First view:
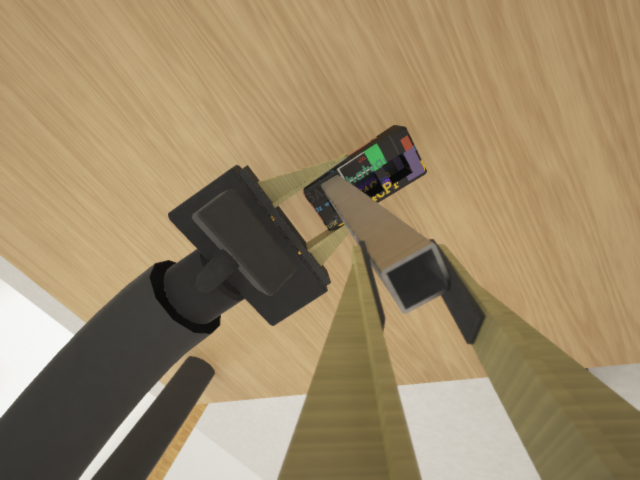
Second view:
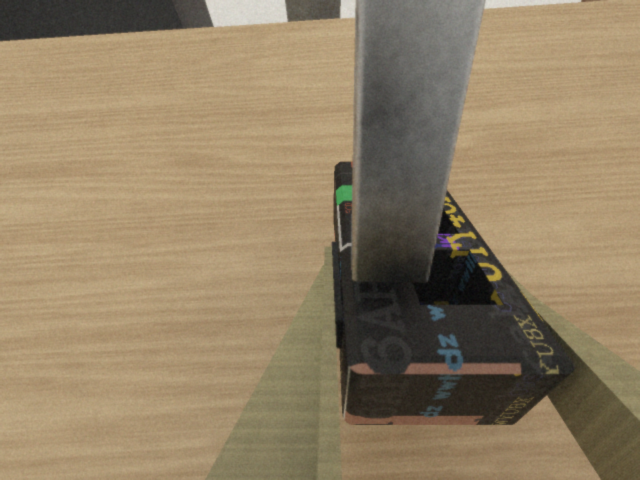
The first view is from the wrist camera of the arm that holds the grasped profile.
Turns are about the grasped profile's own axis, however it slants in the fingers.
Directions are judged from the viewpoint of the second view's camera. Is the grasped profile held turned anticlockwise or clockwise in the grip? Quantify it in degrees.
anticlockwise, 28 degrees
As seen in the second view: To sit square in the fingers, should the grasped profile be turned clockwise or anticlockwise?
clockwise
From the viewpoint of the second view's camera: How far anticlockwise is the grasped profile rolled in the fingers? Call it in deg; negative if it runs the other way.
28
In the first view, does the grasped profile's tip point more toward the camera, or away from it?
away
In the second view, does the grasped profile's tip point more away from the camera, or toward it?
away
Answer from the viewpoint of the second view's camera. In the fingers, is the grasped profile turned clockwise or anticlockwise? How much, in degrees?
anticlockwise, 28 degrees
